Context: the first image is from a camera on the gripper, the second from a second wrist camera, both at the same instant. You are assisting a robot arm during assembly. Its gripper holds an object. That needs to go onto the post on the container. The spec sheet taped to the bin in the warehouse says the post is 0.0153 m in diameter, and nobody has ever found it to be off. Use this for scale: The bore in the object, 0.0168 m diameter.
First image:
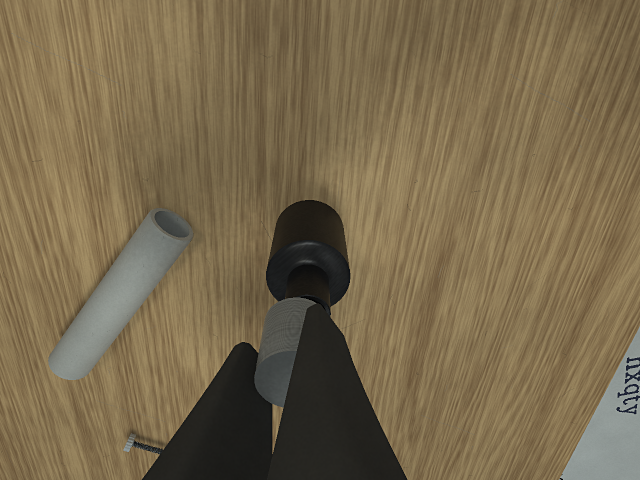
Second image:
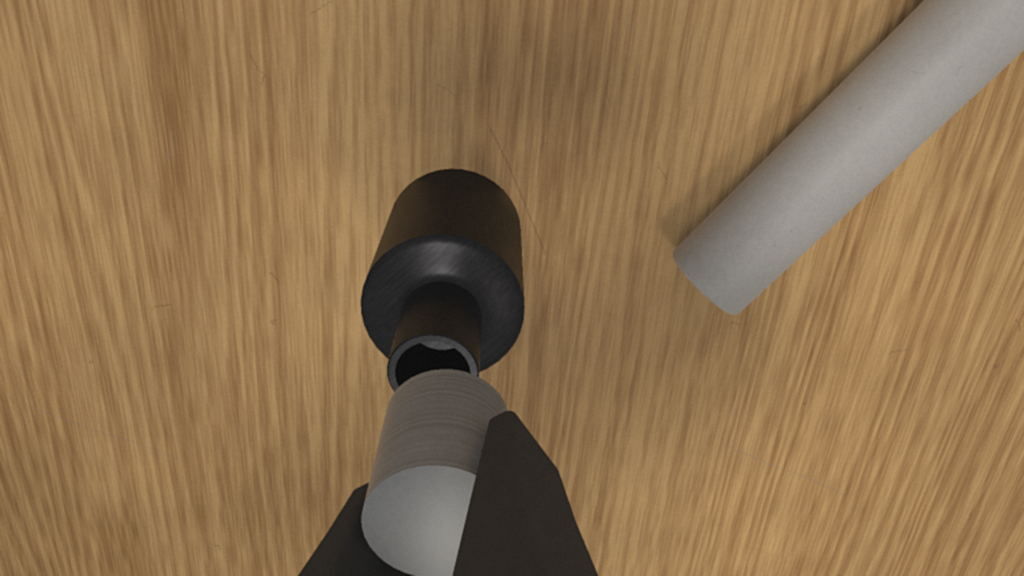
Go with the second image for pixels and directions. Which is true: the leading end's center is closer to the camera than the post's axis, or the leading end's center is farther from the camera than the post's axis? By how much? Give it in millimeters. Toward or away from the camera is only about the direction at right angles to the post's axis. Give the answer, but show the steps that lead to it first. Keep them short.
The second image: leading end at [447, 420], post at [432, 374]
The first image: leading end at [296, 323], post at [307, 315]
Let g be the gap along the axis, d the offset away from the second image's camera, and s the offset to the right in the second image
s ≈ 3.3 mm
In the second image it looks 6.9 mm out along the axis: 0.54 g + 0.84 d - 0.02 s = 6.9
In the first image it looks 2.7 mm out along the axis: 0.6 g - 0.79 d - 0.09 s = 2.7
Solving: g = 8.6 mm, d = 2.8 mm
Answer: 2.8 mm farther
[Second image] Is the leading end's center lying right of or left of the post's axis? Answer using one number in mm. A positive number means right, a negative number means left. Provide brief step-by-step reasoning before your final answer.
Leading end at [447, 420], post at [432, 374]
Gap along the axis ≈ 8.6 mm
Pushed straight on, it lands at [451, 390]
Its miss has a component of 20.2 px right
Scale that way ≈ 6.04 px/mm
Offset = 20.2 / 6.04 = 3.3 mm
Answer: +3.3
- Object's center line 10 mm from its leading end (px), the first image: [295, 346]
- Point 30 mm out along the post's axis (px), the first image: [305, 386]
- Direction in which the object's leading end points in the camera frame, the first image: [-0.01, -0.45, 0.89]
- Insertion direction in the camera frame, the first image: [-0.01, -0.45, 0.89]
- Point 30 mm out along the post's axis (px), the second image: [413, 499]
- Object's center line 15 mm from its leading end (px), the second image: [440, 485]
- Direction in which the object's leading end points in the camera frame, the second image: [-0.01, -0.45, 0.89]
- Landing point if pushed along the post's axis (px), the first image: [297, 306]
